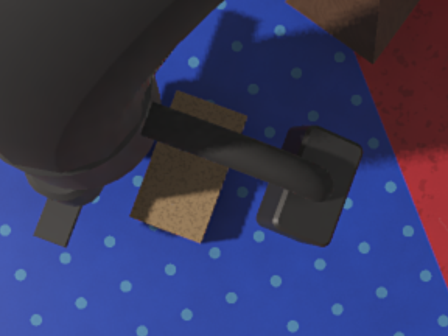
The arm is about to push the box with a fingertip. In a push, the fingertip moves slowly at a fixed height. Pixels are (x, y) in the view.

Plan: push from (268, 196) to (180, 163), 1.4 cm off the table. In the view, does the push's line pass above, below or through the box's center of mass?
Through it

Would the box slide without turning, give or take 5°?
Yes.
